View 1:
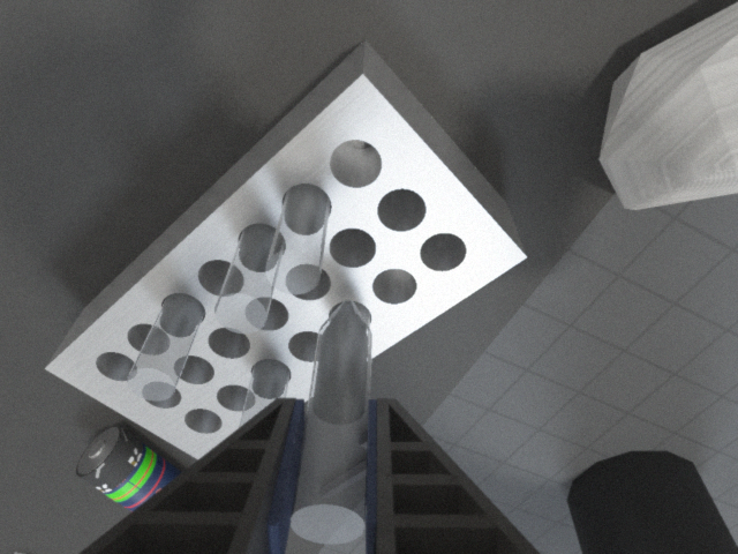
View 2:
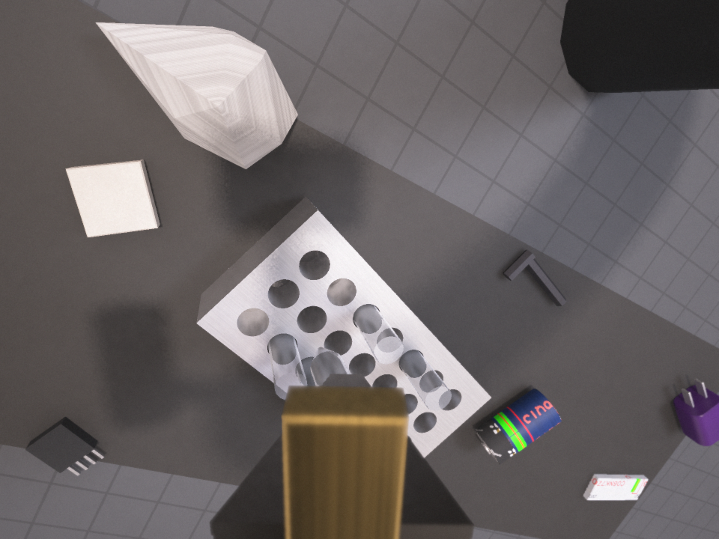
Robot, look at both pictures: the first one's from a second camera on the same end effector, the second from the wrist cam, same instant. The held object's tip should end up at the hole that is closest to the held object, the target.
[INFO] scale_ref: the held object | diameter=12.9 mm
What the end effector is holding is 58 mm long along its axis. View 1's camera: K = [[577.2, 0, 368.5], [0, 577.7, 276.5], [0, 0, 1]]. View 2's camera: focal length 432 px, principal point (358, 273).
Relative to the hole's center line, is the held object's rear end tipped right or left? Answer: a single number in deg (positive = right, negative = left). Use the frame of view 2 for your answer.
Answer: 1
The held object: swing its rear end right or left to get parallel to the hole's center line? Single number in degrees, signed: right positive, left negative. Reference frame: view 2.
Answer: -1
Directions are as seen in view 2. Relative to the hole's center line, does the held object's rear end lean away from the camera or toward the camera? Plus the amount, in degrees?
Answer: Away, 2°
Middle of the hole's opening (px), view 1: (352, 248)
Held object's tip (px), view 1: (348, 304)
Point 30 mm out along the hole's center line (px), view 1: (348, 313)
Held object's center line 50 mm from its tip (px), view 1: (331, 481)
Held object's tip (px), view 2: (320, 350)
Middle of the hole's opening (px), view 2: (312, 319)
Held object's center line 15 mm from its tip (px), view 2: (329, 371)
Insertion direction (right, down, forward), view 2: [-0.27, -0.33, 0.90]
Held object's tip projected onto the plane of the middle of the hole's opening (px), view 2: (309, 320)
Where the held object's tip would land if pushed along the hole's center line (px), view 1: (352, 244)
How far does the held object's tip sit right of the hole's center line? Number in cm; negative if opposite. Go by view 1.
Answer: -0.02
